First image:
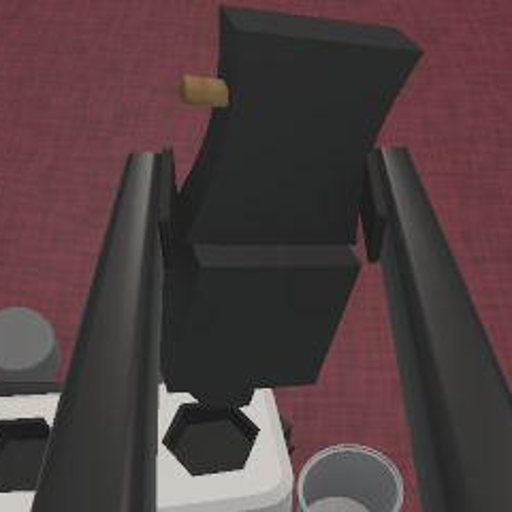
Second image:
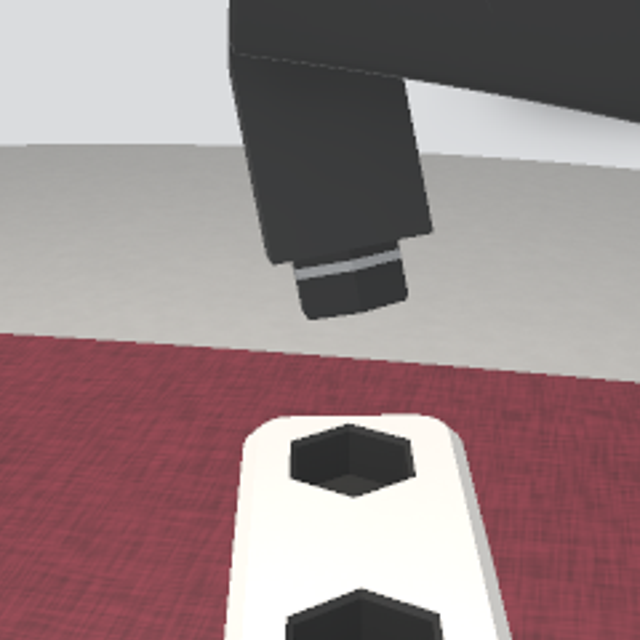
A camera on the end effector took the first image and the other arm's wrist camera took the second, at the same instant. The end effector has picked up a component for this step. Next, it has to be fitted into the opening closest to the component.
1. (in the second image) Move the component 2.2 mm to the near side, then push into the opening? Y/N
No. Tilt the component's rear end 12° right and 16° to the near side, pivoting on its tip. Turn it 6° clockwise, as seen from its rear end. Then make that move, and guide it straight in.

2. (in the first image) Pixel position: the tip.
[217, 382]

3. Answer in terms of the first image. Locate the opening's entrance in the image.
[211, 436]

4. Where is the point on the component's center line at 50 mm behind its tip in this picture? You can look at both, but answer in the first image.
[290, 140]

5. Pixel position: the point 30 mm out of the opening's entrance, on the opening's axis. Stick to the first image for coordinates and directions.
[201, 355]

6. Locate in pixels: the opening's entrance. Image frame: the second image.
[351, 458]

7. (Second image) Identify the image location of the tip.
[354, 307]

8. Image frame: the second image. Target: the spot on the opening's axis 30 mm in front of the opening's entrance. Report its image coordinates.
[352, 249]

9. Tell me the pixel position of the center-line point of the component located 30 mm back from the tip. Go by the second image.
[308, 77]

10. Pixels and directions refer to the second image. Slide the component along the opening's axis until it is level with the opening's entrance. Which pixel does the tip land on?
[353, 450]

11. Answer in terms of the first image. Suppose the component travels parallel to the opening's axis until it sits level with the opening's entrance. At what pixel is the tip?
[222, 436]
